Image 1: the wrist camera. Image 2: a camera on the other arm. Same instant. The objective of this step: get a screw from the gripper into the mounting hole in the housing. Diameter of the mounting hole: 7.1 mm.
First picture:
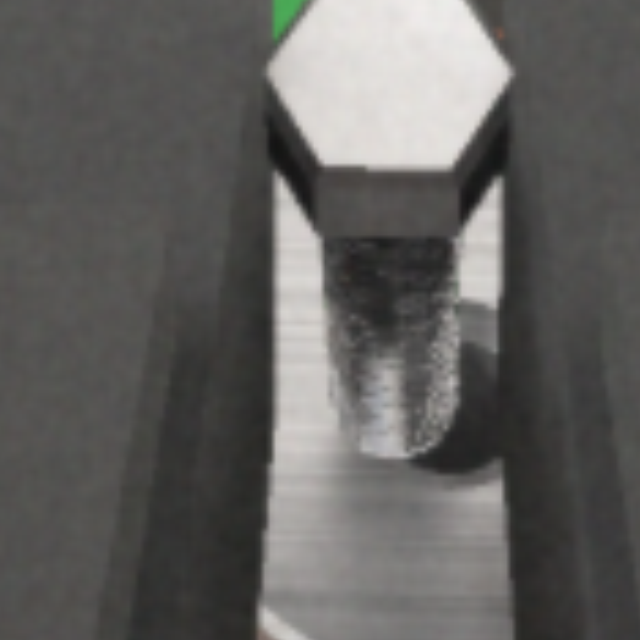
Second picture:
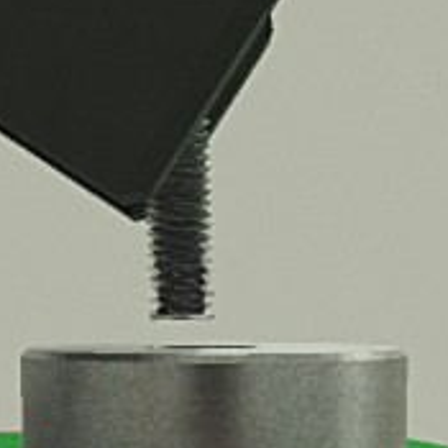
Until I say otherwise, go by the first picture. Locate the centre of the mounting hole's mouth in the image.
[449, 391]
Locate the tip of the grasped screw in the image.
[393, 400]
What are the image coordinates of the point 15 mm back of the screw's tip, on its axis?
[391, 243]
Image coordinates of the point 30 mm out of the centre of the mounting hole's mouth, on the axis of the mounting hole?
[465, 23]
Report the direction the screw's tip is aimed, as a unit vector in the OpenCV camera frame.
[0.02, 0.62, 0.78]
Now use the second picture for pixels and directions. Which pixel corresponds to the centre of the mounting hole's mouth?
[201, 346]
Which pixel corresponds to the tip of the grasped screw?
[182, 319]
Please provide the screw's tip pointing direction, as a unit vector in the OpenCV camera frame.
[0.04, 0.99, 0.13]
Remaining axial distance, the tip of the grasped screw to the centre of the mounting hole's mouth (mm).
2.3 mm
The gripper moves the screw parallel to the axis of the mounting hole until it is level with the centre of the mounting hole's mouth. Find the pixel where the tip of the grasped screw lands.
[182, 345]
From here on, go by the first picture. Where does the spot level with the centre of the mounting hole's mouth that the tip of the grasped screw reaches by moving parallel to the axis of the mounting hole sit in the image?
[393, 423]
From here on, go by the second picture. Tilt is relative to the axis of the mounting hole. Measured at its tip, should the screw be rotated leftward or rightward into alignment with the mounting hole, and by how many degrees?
Leftward, 2°
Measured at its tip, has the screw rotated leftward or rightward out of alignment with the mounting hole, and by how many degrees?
Rightward, 2°
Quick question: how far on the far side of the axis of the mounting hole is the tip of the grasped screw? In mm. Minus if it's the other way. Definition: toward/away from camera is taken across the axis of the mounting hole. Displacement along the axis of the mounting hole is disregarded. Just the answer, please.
2.7
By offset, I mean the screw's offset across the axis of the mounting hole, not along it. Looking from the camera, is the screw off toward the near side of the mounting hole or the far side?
Far side
